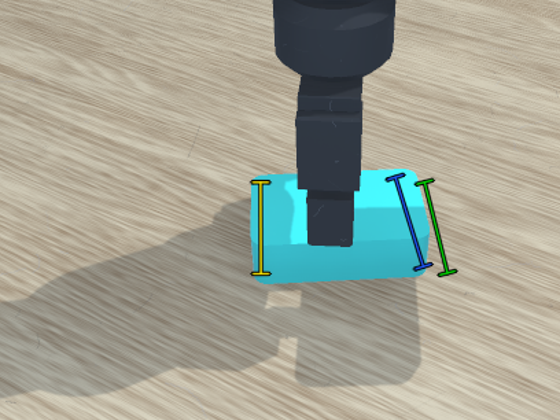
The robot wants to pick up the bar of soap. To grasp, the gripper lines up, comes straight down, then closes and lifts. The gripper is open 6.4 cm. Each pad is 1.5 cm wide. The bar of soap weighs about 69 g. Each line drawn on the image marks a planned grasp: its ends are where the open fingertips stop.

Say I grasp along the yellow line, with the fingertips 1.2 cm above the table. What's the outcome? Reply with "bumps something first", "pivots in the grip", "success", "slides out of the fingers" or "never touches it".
success
